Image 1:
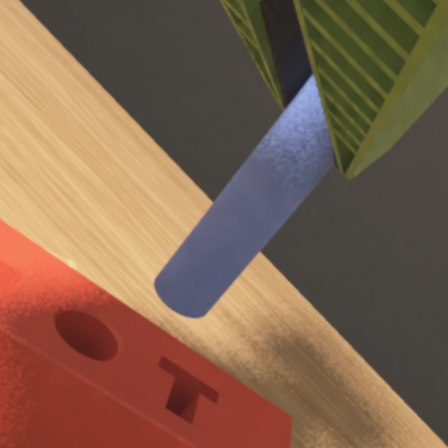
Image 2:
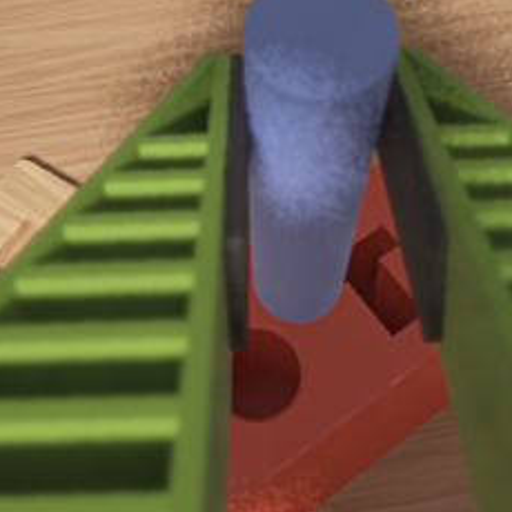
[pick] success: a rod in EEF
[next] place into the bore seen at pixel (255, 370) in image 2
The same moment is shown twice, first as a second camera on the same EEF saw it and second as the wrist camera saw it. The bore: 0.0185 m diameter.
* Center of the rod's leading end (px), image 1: (182, 294)
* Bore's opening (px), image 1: (89, 332)
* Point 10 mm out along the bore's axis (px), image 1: (110, 308)
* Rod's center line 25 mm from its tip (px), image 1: (233, 232)
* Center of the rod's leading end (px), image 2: (297, 277)
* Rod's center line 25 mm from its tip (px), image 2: (302, 231)
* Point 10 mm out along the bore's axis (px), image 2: (253, 352)
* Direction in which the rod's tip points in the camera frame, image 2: [0.02, 0.54, 0.84]
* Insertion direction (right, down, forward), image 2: [0.04, 0.66, 0.75]
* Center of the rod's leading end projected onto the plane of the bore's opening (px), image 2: (297, 329)
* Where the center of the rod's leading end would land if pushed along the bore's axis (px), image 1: (129, 353)
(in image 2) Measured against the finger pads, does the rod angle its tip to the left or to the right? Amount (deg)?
Left, 1°
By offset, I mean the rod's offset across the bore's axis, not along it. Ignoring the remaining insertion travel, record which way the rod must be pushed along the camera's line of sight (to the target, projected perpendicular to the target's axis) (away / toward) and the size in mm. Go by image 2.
Toward, 8.4 mm
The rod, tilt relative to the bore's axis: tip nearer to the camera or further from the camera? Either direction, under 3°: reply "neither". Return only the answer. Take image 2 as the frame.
Further
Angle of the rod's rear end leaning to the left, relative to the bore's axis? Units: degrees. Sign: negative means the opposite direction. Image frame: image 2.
-1
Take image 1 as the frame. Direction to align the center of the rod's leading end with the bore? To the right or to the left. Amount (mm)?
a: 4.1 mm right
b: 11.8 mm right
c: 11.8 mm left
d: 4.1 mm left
c
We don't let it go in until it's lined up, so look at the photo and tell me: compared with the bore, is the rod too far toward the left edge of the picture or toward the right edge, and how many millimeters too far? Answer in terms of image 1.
Toward the right edge, 11.8 mm
